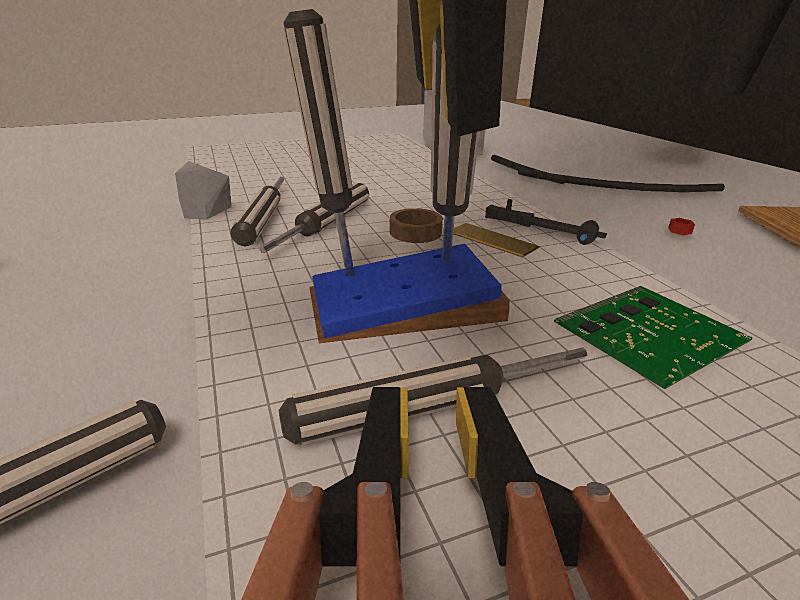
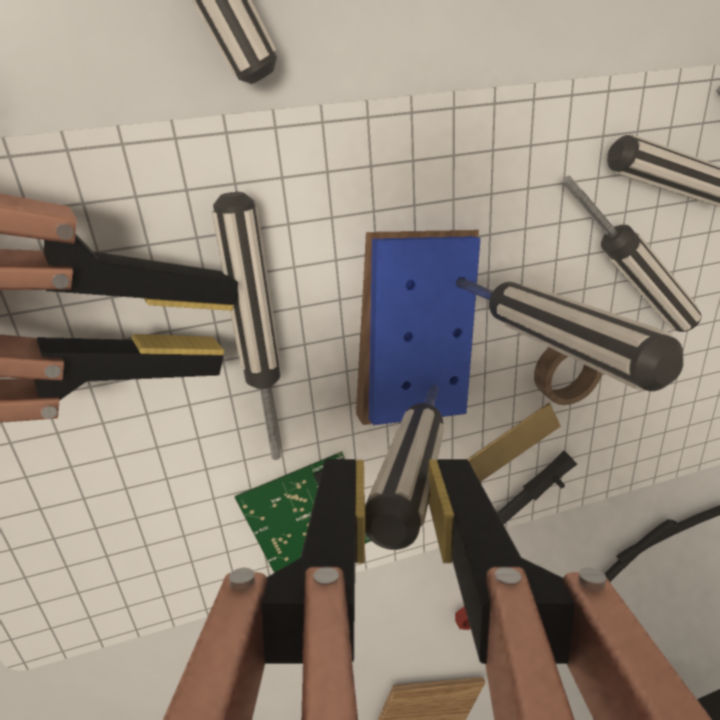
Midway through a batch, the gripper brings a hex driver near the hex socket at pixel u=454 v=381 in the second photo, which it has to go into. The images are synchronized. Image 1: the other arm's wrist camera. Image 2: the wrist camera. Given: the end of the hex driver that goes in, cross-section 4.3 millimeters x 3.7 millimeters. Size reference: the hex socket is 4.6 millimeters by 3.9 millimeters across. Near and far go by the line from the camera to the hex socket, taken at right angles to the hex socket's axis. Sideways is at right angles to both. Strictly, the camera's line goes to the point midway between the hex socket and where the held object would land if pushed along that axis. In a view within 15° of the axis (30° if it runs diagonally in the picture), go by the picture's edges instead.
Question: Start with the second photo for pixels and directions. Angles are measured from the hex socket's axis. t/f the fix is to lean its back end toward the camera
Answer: false
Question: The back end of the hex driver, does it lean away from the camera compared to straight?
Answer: No
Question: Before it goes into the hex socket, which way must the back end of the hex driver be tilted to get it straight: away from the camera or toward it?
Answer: The back end must be tilted 26° away from the camera.
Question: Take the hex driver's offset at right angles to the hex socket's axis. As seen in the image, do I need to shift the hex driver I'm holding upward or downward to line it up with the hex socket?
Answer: upward
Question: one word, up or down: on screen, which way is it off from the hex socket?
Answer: down
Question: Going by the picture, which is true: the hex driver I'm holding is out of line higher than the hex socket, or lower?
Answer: lower
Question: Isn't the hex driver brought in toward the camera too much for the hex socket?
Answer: Yes
